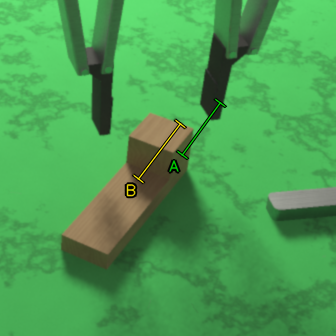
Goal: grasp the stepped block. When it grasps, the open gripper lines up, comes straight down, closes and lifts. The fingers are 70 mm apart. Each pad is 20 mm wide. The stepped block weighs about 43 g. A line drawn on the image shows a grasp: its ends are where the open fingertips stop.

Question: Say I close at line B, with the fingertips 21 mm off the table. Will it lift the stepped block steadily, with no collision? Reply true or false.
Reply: true
